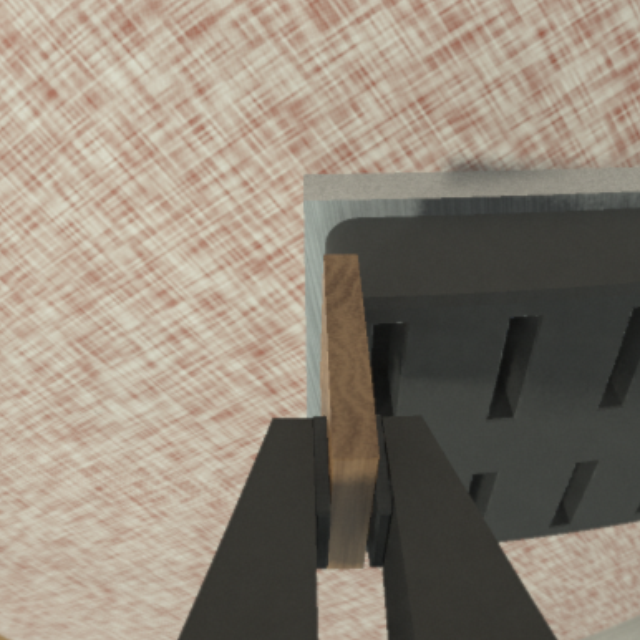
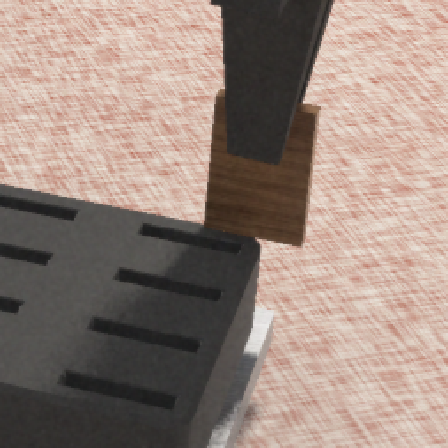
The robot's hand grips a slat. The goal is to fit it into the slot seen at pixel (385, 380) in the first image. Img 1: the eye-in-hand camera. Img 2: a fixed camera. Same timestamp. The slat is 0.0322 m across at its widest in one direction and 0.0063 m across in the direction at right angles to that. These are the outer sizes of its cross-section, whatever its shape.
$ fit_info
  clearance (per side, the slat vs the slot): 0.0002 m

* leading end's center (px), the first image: (337, 318)
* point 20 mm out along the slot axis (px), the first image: (394, 452)
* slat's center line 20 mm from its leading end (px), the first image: (342, 392)
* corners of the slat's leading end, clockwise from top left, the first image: (323, 253), (357, 253), (349, 374), (319, 374)
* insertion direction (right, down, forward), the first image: [0.00, -0.47, 0.88]
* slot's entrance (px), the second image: (190, 238)
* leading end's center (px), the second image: (254, 233)
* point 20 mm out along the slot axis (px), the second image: (195, 183)
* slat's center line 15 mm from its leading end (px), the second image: (258, 192)
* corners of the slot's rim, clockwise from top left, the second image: (143, 223), (242, 243), (238, 253), (138, 233)
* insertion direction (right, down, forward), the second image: [-0.06, 0.93, 0.36]
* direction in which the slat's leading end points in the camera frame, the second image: [-0.06, 0.93, 0.36]
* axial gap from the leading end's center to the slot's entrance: 0.2 mm
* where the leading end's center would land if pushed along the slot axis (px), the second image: (254, 233)
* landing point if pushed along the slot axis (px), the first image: (337, 317)
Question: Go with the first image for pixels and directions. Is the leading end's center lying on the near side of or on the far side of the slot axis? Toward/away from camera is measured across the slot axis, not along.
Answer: near side
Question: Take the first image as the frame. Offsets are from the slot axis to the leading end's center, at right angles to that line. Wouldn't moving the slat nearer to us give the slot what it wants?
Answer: No
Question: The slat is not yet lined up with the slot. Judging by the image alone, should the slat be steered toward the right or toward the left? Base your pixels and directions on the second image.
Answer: Toward the left
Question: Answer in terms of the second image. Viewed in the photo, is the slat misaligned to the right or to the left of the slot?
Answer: Right
